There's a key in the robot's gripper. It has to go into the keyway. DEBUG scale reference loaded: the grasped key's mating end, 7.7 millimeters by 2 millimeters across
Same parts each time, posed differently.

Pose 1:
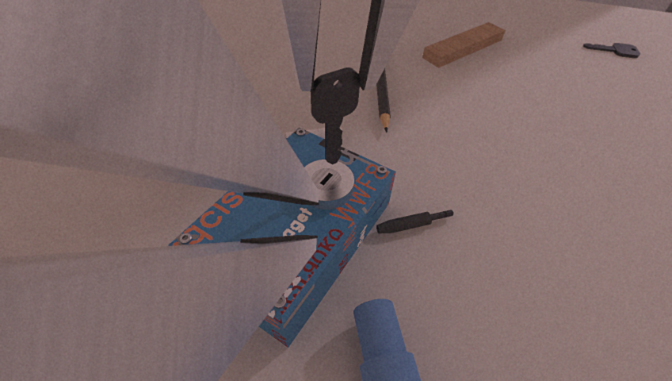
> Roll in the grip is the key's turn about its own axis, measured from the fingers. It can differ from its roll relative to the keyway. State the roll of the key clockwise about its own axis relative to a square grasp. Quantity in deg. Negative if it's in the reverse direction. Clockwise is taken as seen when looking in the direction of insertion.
-14

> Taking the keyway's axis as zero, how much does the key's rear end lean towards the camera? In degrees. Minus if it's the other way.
0

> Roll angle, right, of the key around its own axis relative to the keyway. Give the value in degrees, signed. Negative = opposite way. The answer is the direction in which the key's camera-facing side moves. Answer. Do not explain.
-27

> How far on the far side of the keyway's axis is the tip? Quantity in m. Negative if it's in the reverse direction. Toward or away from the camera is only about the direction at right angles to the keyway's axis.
0.0033

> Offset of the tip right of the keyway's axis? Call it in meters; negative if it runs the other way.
0.0031
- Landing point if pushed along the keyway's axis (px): [333, 173]
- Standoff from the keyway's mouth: 0.0074 m

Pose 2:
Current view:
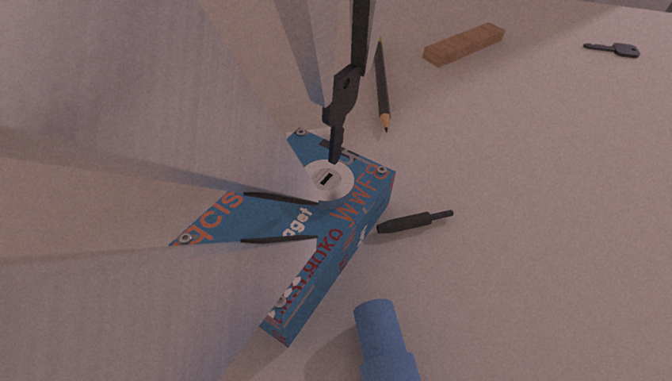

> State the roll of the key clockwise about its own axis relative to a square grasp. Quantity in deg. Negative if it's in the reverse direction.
0

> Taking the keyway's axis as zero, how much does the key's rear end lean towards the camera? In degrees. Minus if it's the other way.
2

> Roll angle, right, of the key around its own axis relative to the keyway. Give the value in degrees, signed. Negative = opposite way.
-2

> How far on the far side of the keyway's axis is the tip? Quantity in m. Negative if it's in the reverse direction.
0.0005

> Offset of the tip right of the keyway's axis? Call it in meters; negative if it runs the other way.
0.0035
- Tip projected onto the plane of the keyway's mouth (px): [334, 178]
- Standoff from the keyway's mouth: 0.0104 m

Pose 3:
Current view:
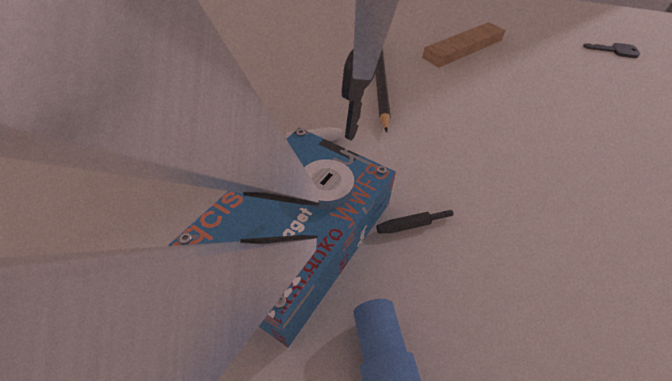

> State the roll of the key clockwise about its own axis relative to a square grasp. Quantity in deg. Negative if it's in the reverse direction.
31

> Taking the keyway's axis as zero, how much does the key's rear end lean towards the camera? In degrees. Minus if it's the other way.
5

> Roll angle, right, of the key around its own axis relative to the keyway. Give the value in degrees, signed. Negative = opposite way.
-1

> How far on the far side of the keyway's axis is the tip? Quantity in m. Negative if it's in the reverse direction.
0.0068

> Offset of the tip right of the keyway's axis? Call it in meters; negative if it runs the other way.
0.0100
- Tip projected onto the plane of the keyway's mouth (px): [348, 169]
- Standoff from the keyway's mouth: 0.0191 m

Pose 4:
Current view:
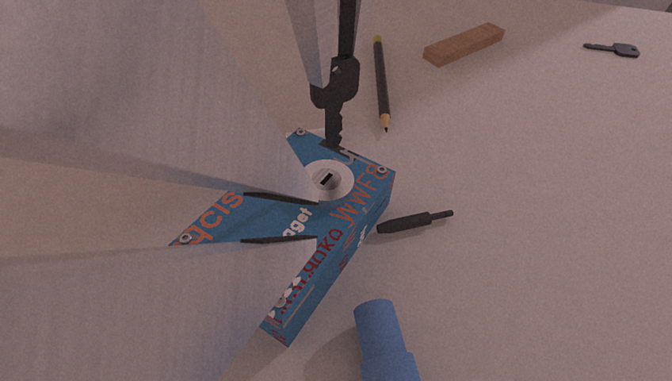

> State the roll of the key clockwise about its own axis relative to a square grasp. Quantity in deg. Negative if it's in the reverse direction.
31

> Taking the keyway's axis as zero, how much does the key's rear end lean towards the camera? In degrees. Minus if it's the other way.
4

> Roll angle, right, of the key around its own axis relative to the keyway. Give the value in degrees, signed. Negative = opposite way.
-31

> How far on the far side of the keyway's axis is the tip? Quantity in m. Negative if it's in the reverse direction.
0.0099

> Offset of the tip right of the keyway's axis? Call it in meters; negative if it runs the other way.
0.0031
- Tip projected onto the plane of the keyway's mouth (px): [333, 163]
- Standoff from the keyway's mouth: 0.0107 m

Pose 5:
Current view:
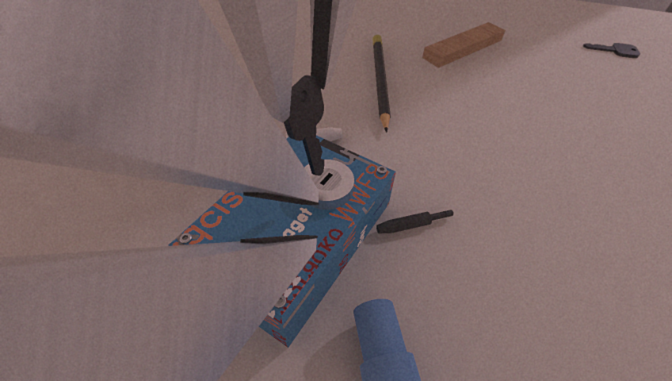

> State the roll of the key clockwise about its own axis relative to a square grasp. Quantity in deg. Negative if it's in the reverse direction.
0

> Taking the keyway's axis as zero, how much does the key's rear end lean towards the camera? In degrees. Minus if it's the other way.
1

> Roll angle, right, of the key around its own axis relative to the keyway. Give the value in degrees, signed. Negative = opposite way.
0

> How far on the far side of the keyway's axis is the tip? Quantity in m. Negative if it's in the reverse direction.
-0.0038

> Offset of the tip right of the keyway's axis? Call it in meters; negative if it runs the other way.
-0.0028
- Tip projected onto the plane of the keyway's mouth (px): [320, 185]
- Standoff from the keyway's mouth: 0.0080 m

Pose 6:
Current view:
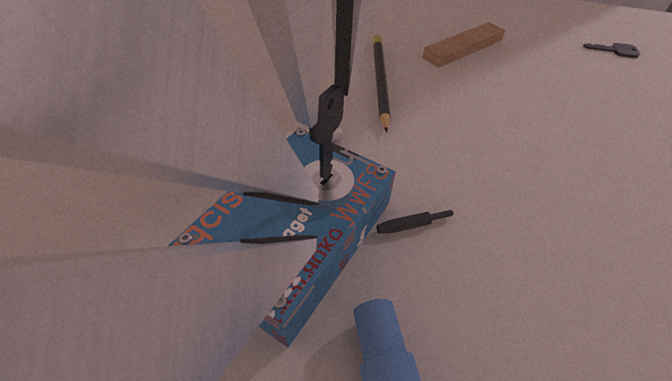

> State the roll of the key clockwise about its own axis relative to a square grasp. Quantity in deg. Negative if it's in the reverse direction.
0

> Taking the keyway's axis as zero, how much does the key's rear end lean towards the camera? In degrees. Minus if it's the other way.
0

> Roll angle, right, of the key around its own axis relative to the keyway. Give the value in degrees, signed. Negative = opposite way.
0

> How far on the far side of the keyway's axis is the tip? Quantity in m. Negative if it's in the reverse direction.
0.0000

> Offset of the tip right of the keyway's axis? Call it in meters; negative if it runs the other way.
0.0000
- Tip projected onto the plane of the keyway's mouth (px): [326, 179]
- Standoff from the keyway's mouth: 0.0014 m

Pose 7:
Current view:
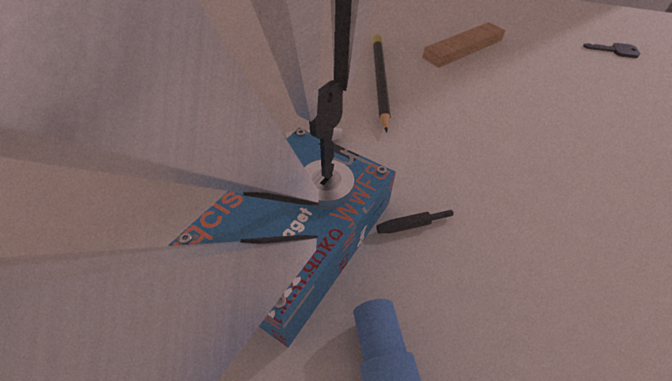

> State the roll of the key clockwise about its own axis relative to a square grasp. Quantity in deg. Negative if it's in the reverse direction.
0

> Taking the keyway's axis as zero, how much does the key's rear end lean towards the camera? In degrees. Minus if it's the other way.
-6

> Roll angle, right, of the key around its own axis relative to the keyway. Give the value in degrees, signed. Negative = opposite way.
0

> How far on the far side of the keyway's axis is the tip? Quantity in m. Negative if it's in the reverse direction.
0.0012

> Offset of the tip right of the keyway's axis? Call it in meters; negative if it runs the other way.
0.0009
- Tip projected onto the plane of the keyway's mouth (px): [328, 177]
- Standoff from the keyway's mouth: 0.0003 m
